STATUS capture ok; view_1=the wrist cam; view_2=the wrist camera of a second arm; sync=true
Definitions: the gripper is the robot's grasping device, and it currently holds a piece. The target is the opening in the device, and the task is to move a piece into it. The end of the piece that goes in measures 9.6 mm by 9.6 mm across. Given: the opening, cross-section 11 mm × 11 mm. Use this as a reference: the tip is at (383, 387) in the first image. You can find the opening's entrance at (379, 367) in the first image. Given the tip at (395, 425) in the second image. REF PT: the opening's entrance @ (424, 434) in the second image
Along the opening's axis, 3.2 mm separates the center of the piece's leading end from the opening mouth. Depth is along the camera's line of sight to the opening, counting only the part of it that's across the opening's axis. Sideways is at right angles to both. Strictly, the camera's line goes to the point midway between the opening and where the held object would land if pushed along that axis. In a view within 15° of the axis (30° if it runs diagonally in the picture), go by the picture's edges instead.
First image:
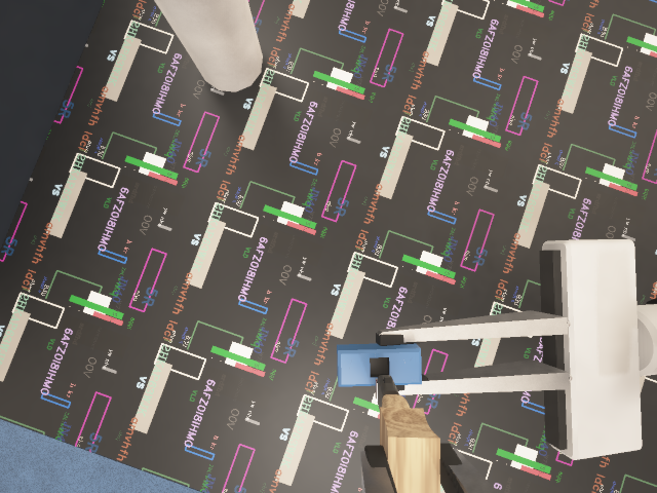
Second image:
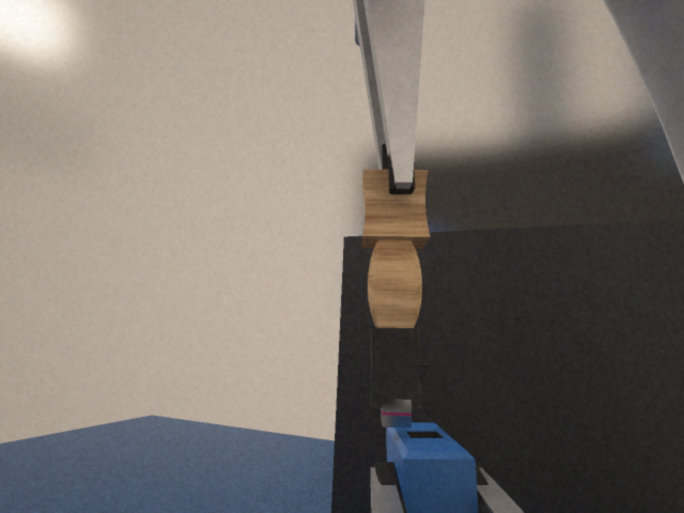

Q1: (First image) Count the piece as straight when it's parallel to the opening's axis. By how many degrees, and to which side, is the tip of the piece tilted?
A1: 2° to the right
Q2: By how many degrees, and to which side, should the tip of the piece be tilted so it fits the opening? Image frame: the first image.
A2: 2° to the left
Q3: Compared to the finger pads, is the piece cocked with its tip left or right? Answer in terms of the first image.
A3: right
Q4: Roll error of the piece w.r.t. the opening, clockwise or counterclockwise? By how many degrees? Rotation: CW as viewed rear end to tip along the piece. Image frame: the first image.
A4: 2° clockwise
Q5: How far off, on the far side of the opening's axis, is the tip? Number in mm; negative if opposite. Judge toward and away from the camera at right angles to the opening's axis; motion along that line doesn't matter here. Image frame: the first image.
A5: 10
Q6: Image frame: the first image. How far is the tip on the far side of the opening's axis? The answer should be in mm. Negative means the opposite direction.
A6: 10
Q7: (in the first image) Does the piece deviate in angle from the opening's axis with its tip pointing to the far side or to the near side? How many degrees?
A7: 2° to the far side
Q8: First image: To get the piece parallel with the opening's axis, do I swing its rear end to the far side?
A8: yes
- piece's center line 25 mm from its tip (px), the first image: (389, 403)
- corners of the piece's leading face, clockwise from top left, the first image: (375, 378), (392, 379), (392, 395), (375, 395)
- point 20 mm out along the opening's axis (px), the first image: (385, 378)
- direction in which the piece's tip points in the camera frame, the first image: [0.03, 0.04, 1.00]
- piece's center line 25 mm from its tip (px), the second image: (394, 350)
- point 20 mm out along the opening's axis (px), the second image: (422, 373)
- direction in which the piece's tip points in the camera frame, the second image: [-0.02, 0.97, -0.25]
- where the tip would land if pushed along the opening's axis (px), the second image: (395, 435)
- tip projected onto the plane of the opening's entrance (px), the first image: (382, 385)
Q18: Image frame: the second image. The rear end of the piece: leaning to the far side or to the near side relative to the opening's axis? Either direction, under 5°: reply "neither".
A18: neither
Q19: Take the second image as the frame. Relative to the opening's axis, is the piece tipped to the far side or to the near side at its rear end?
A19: far side
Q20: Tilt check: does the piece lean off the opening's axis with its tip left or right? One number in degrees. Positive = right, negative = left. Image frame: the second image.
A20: -1
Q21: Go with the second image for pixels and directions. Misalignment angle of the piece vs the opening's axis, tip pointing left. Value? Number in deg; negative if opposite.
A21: 1
